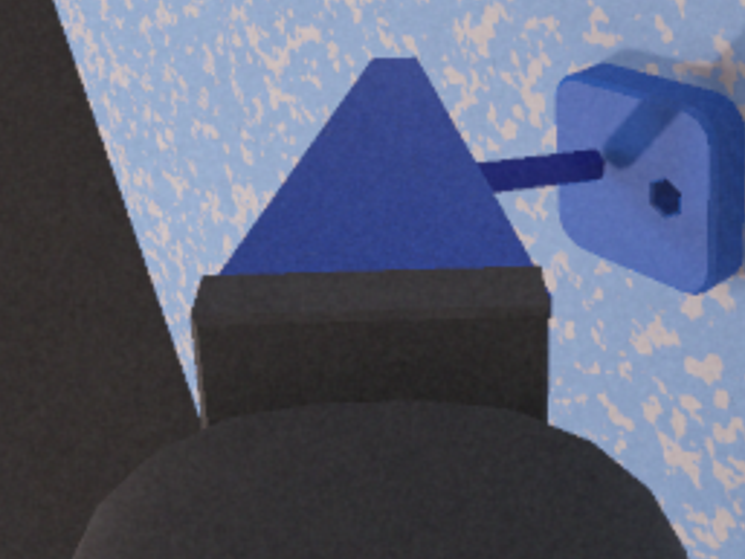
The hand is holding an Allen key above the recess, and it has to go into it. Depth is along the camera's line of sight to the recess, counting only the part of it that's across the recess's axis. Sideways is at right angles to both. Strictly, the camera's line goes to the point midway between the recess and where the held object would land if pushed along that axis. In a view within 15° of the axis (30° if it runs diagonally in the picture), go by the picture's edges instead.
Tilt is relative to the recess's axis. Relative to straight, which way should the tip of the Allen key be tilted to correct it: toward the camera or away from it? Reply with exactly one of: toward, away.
away
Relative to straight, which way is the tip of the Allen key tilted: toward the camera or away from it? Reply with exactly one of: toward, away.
toward
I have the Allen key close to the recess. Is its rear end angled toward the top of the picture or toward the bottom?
Top
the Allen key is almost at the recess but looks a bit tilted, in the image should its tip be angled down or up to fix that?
its tip should be angled up.
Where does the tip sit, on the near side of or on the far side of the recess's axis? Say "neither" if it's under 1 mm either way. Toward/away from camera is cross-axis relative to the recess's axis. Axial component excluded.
Far side
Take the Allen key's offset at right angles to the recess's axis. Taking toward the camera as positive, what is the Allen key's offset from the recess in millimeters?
-9.4 mm
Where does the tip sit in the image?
[596, 164]
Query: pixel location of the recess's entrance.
[664, 198]
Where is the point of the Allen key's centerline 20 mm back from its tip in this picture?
[509, 175]
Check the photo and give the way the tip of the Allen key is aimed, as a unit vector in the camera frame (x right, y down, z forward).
[0.89, -0.07, 0.45]
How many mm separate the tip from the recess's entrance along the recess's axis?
3.0 mm
